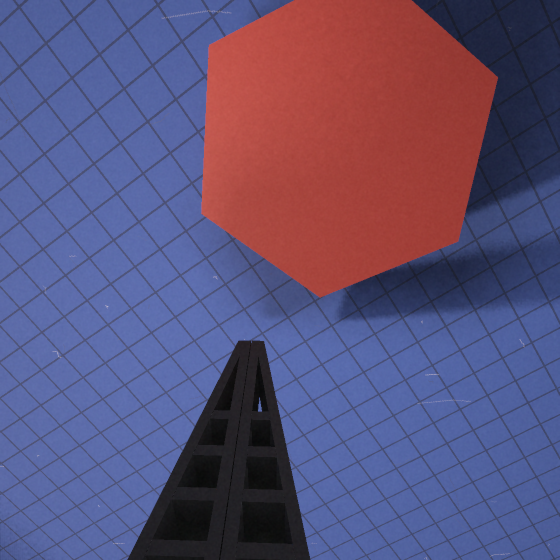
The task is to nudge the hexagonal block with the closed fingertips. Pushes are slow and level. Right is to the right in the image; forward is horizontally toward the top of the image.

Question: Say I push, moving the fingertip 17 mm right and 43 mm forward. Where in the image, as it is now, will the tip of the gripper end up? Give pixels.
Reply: (312, 212)

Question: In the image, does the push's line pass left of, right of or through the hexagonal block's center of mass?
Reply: Through it

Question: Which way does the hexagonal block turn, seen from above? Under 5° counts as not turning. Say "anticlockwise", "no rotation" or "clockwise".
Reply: no rotation
